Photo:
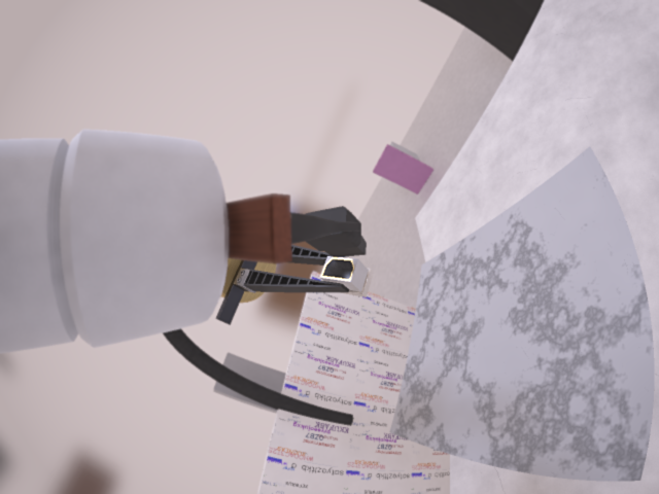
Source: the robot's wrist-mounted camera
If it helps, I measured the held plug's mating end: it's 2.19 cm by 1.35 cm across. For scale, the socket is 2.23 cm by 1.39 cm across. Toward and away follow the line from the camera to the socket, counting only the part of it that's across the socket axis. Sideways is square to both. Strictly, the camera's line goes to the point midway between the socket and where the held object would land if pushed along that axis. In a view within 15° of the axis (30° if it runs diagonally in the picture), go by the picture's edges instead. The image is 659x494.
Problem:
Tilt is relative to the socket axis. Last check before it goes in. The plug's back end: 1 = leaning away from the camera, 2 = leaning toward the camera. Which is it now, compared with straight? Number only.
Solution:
2

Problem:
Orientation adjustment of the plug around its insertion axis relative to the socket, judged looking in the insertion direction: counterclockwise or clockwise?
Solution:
clockwise

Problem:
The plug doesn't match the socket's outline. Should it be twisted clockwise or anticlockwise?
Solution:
clockwise

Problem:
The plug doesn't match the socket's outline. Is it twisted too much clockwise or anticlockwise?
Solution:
anticlockwise

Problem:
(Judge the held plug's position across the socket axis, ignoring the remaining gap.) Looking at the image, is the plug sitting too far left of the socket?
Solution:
No

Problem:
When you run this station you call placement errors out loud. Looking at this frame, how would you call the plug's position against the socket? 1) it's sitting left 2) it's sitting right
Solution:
2
